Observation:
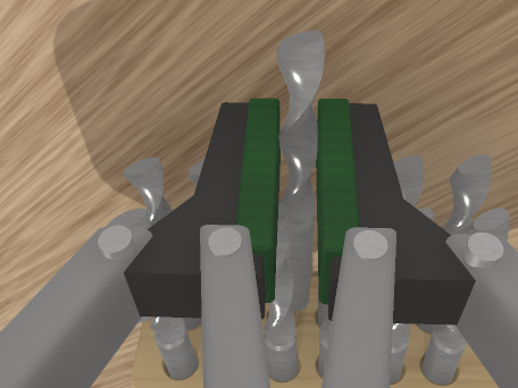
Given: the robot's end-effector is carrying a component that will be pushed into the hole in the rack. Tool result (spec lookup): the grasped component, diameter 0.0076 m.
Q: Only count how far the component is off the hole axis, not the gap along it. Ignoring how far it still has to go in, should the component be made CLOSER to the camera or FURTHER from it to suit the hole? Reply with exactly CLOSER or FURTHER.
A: FURTHER

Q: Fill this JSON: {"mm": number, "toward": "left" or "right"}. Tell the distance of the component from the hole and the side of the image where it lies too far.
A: {"mm": 3, "toward": "right"}

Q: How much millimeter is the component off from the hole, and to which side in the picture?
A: 3 mm to the right

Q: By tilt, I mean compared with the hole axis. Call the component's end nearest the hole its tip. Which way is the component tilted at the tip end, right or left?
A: Left
